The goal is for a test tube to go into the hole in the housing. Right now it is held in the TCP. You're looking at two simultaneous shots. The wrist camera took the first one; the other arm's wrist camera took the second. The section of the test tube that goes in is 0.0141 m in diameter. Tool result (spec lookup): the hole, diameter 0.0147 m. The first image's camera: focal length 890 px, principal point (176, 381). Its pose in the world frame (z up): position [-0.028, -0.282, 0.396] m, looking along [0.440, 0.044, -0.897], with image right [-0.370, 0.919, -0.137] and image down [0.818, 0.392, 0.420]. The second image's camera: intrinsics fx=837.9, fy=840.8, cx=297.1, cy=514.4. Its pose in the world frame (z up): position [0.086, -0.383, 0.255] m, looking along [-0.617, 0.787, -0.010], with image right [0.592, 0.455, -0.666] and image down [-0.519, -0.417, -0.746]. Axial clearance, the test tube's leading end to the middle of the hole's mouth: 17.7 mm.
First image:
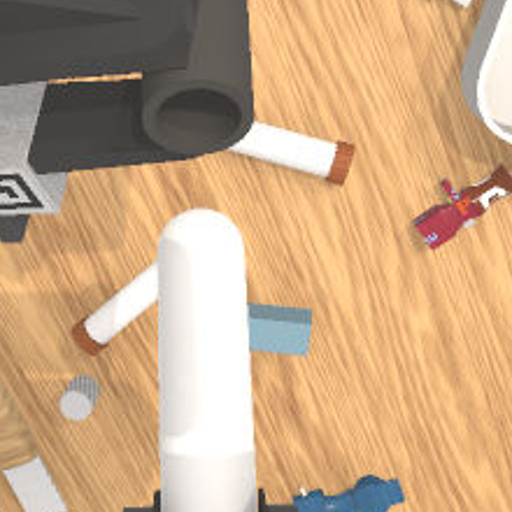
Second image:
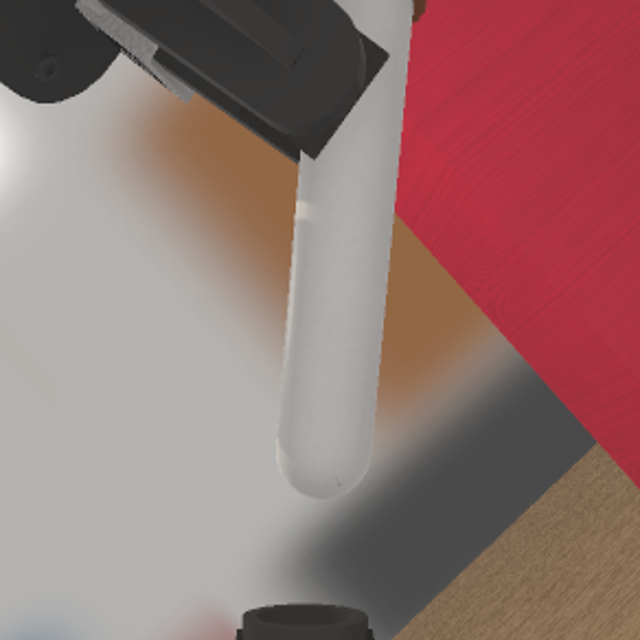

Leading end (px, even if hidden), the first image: (199, 214)
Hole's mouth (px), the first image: (198, 119)
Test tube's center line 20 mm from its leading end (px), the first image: (203, 327)
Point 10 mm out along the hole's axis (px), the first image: (199, 167)
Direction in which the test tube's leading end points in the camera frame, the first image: [-0.02, -0.95, 0.32]
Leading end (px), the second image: (319, 498)
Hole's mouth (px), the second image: (304, 615)
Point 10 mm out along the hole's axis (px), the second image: (304, 549)
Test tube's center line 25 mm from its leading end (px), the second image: (334, 327)
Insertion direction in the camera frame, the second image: [0.00, 1.00, 0.08]
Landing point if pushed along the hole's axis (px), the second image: (319, 616)
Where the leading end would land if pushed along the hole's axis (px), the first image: (197, 128)
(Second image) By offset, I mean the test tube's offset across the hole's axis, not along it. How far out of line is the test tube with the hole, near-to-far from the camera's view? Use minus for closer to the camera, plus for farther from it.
-0.7 mm
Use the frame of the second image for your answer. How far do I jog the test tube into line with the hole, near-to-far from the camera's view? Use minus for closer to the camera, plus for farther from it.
+0.7 mm
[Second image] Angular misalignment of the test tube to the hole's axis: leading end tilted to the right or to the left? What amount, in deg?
5° left
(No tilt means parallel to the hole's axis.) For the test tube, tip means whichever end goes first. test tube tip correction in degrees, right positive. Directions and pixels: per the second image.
5
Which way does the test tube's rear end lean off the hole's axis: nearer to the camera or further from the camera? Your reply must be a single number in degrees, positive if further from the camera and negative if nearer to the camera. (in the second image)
-1
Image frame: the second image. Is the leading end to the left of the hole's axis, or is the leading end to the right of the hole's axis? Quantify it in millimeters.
2.2 mm right
